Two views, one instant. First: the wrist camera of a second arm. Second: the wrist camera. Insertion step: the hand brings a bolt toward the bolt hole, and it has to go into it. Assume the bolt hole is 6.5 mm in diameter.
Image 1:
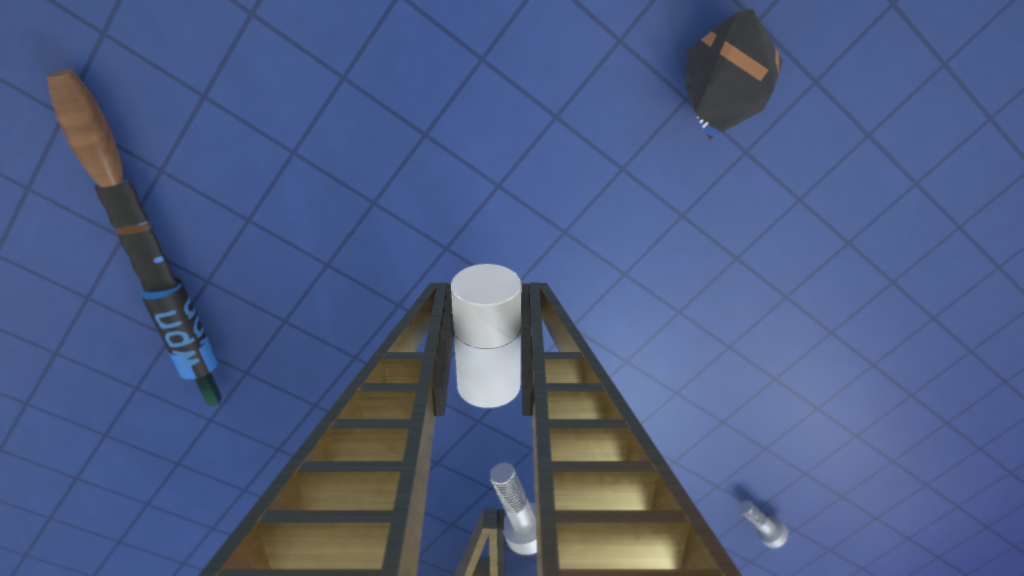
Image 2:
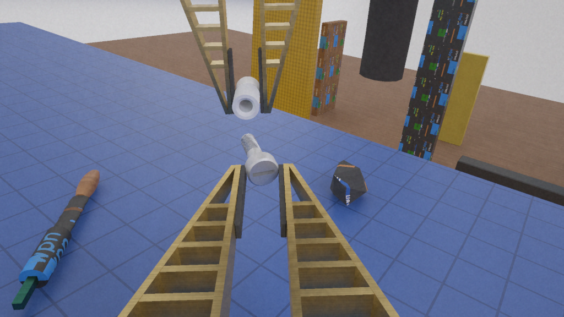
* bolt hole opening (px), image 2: (245,107)
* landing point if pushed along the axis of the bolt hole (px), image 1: (500,379)
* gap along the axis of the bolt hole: 29.2 mm
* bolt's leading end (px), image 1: (501,472)
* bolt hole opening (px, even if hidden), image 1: (488,384)
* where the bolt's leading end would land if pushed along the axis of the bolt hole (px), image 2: (250,109)
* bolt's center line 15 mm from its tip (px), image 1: (519,511)
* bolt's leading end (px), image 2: (247,139)
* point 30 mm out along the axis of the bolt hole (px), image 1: (491,479)

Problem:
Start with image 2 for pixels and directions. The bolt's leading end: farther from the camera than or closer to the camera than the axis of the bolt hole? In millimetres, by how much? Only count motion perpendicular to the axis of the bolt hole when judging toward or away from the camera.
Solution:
0.9 mm farther
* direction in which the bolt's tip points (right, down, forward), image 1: [-0.27, -0.77, -0.58]
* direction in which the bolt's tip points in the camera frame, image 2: [-0.29, -0.50, 0.81]

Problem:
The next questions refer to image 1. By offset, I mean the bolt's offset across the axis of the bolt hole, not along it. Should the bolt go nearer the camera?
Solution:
Yes
